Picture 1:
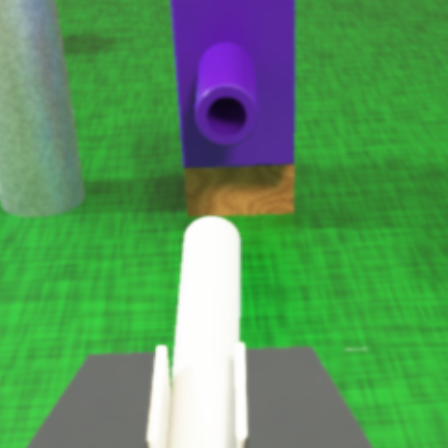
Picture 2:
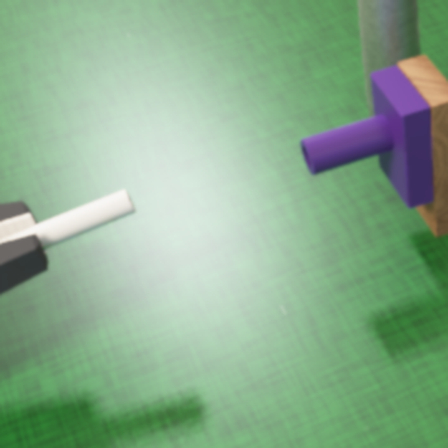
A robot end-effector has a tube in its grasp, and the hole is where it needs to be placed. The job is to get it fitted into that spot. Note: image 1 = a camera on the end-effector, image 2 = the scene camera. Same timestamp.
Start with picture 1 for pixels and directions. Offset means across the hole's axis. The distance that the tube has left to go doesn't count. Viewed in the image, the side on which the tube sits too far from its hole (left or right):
Left

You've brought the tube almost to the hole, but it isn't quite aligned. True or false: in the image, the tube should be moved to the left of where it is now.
False

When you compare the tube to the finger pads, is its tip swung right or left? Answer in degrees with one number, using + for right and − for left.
1.2

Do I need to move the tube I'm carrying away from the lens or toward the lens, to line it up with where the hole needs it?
I need to move it away from the lens.

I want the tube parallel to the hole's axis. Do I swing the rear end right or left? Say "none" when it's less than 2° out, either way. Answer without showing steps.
none

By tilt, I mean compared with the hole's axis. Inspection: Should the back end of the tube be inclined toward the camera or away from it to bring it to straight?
The back end should be inclined 6.7° toward the camera.

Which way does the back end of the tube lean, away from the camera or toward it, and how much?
Away from the camera, 6.7 degrees.

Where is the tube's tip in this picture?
[212, 241]

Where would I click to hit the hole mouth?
[226, 116]

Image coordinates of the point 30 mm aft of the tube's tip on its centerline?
[205, 385]

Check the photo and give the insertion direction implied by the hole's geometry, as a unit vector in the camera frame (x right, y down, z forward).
[-0.03, -0.59, 0.81]

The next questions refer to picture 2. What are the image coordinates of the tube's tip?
[130, 201]

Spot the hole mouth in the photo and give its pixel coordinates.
[306, 157]

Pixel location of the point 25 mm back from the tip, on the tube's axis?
[56, 231]

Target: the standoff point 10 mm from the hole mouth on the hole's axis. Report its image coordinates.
[279, 166]

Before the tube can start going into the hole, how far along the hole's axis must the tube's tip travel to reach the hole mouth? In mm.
59.5 mm

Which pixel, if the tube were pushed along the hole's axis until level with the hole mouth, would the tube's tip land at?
[303, 147]

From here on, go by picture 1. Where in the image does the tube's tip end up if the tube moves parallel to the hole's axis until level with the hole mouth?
[215, 102]
